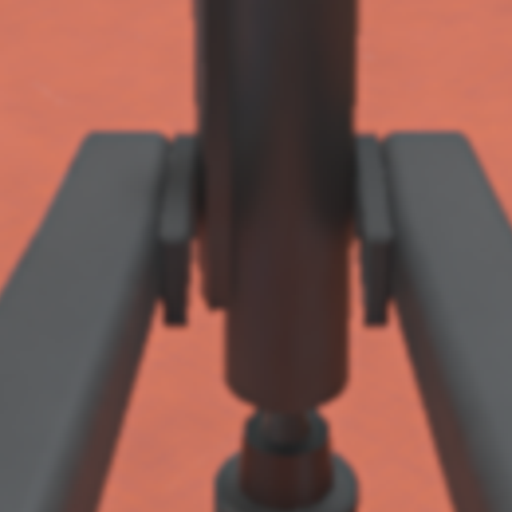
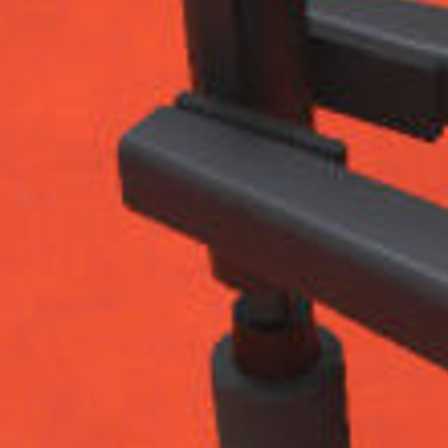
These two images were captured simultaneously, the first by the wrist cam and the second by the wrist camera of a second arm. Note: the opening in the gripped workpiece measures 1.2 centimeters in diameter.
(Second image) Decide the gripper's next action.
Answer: It's lined up and straight, so guide it straight on.
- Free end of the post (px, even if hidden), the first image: x=286, y=393
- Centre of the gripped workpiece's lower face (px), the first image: x=286, y=377
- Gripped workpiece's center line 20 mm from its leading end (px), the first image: x=287, y=221
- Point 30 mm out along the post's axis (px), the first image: x=287, y=155
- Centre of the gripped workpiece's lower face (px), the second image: x=267, y=262
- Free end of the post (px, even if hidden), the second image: x=269, y=276
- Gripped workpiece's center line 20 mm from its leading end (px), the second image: x=255, y=124
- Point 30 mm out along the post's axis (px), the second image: x=250, y=67
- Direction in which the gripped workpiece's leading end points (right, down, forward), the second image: [0.06, 0.80, 0.60]
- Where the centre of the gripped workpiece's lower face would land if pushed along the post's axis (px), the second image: x=269, y=276
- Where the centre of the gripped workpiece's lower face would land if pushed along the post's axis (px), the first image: x=286, y=393
